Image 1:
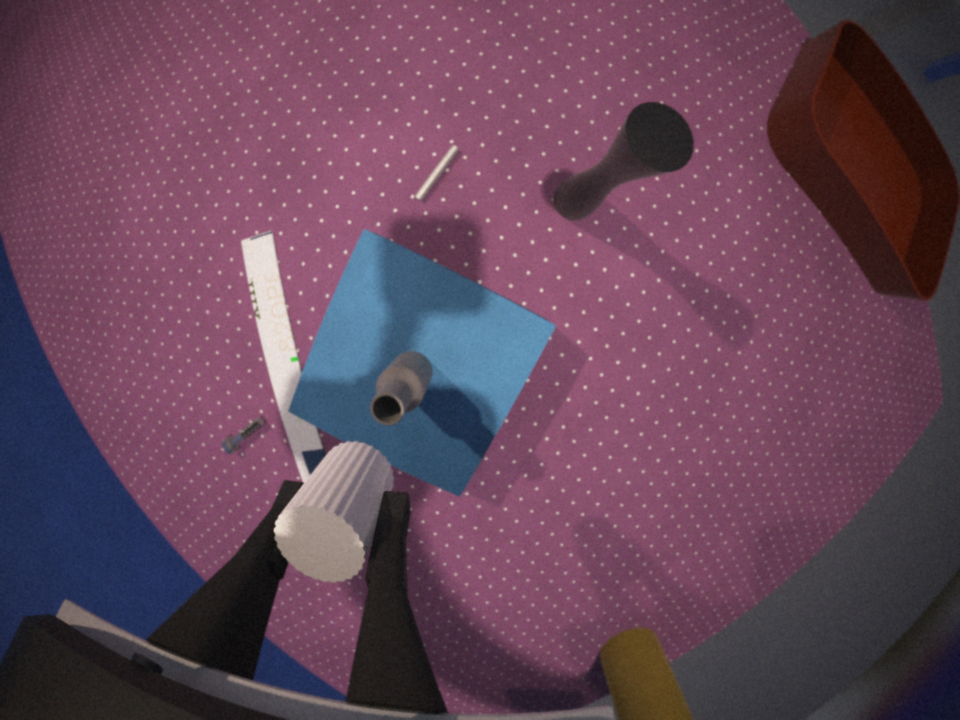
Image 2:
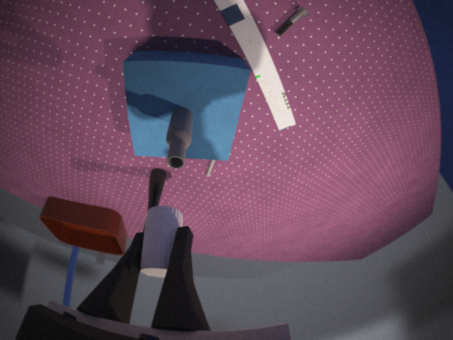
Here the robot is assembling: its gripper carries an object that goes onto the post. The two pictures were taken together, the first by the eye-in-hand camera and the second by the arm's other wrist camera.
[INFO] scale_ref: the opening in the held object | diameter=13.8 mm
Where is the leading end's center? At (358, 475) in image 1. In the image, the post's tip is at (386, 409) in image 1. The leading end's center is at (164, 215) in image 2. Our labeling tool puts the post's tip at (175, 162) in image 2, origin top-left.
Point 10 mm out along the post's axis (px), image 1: (380, 419)
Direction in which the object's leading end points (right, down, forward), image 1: [0.00, -0.20, 0.98]
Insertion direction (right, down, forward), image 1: [0.00, -0.20, 0.98]
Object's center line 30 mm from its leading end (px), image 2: (161, 272)
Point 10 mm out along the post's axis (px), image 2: (174, 174)
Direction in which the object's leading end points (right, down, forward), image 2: [-0.09, -0.73, 0.67]
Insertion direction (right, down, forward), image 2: [-0.09, -0.73, 0.67]
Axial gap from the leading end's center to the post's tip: 41.1 mm
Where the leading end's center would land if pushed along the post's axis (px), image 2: (171, 159)
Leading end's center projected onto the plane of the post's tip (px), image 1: (389, 420)

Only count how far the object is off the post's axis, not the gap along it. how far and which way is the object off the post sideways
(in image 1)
0.9 mm right

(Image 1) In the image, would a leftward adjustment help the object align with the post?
Yes

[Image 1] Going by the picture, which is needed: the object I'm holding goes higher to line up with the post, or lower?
higher

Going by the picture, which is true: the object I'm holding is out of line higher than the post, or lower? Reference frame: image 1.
lower

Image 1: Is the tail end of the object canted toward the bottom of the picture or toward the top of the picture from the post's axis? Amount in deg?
0 deg

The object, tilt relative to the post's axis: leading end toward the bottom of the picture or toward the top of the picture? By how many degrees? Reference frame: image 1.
0 deg

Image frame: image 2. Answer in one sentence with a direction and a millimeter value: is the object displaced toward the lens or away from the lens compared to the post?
It is displaced 2.7 mm toward the lens.
